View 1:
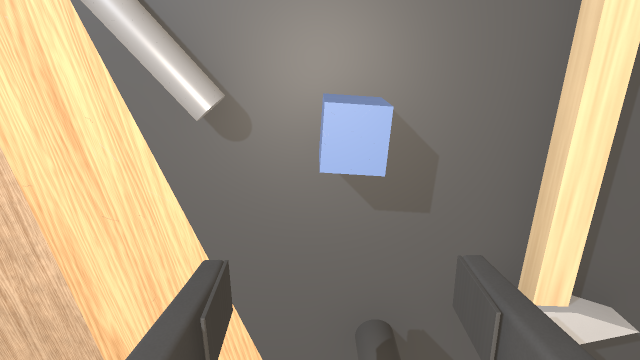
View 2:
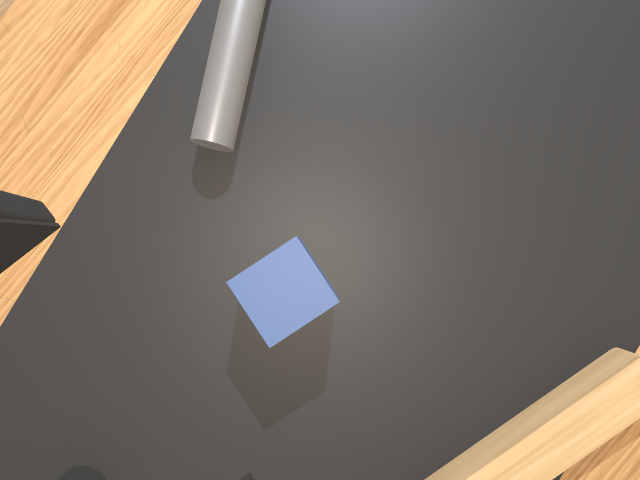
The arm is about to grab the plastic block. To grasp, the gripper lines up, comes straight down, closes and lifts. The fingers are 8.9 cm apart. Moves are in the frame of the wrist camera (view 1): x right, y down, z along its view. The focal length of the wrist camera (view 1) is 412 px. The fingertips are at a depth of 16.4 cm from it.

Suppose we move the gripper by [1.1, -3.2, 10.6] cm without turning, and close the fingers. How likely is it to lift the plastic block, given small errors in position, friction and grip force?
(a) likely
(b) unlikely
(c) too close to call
b
